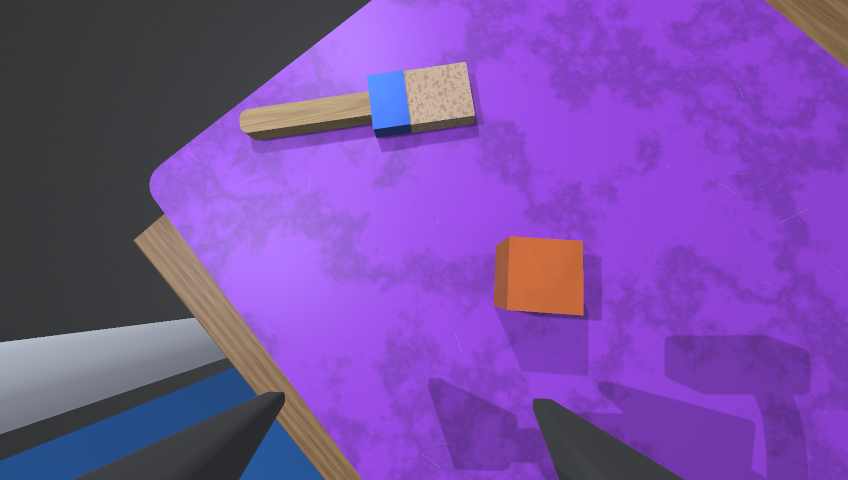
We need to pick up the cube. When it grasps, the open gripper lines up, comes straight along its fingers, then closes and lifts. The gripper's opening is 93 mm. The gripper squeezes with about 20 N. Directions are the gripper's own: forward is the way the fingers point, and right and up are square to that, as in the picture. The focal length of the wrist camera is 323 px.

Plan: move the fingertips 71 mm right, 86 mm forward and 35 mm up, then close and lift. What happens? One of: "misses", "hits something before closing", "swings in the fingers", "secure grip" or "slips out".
secure grip
